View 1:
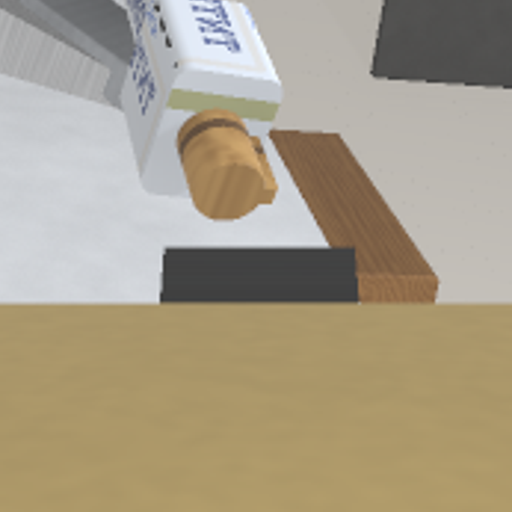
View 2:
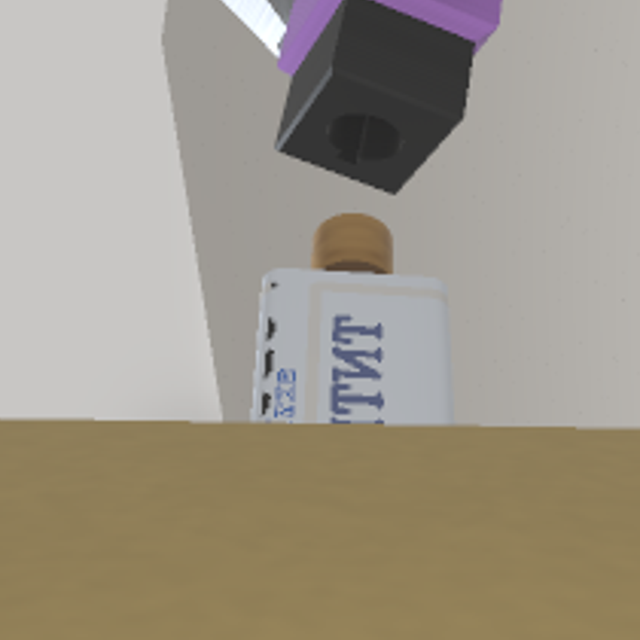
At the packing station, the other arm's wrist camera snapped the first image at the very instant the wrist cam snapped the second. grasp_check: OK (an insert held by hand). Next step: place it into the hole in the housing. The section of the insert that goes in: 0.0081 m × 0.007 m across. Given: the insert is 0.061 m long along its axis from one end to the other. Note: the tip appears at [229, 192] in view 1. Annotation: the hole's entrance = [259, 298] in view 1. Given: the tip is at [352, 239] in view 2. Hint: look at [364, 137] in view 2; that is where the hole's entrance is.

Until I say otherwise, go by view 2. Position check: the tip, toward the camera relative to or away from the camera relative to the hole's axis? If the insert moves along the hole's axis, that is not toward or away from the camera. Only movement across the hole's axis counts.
toward
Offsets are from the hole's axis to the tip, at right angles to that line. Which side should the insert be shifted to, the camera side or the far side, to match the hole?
The far side, 2.6 mm.
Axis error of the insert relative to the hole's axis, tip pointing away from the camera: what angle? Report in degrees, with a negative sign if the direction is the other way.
+11.5
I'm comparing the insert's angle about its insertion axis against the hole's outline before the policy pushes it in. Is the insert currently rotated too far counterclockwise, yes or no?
Yes.
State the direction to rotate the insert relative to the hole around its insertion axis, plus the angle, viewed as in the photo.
clockwise, 18.8°
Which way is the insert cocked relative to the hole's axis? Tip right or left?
left
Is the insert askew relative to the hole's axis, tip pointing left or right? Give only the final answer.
left
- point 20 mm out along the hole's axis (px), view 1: [259, 138]
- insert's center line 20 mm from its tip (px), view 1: [189, 72]
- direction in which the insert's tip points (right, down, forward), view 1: [0.23, 0.50, -0.84]
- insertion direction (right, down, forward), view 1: [0.00, 0.58, -0.82]
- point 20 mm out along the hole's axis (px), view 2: [326, 327]
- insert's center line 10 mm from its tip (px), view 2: [351, 332]
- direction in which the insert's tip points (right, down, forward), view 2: [0.01, -0.68, 0.74]
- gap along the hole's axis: 12.6 mm
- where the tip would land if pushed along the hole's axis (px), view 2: [376, 122]
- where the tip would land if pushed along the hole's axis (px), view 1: [227, 298]
